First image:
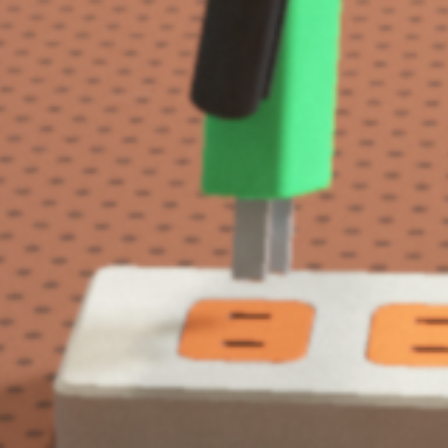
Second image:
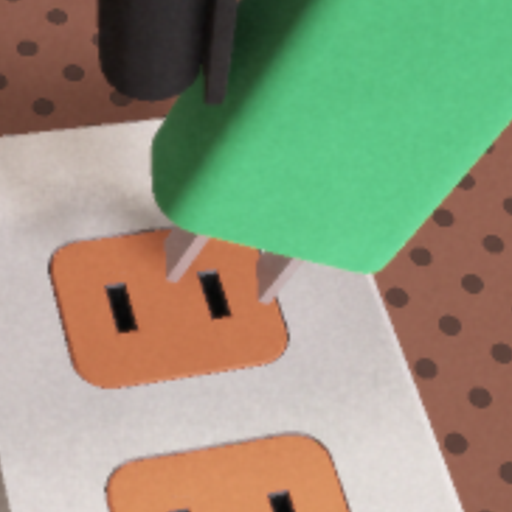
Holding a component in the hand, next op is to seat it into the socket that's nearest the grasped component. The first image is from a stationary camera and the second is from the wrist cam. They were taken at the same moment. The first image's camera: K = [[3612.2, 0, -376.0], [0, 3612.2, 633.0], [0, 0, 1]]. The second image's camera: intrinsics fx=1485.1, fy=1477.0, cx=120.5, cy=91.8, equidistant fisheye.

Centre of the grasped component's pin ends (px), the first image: (260,278)
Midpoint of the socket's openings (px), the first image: (246,329)
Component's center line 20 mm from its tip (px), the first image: (266,167)
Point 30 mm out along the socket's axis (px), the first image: (247,174)
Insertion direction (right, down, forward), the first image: [0.07, 0.88, 0.46]
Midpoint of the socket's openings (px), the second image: (168,300)
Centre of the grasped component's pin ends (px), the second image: (215,274)
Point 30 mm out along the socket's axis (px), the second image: (202,161)
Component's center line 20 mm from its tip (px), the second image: (286,180)
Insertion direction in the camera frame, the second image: [-0.11, 0.65, 0.75]
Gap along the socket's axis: 8 mm
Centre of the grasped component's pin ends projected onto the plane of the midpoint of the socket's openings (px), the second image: (205,308)
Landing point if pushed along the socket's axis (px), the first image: (260,320)

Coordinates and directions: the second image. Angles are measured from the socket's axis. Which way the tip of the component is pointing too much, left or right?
It points too much to the left.

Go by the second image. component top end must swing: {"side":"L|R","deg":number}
{"side":"L","deg":14.5}

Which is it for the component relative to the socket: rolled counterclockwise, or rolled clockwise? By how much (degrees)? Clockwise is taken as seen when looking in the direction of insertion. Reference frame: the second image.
14.3 deg clockwise

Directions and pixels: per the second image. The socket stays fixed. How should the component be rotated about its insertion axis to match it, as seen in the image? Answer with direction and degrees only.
counterclockwise 14.3 degrees

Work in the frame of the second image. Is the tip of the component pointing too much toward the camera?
Yes

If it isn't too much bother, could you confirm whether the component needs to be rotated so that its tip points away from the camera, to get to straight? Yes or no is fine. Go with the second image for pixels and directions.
Yes

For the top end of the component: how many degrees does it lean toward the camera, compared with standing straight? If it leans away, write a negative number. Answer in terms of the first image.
-15.5°
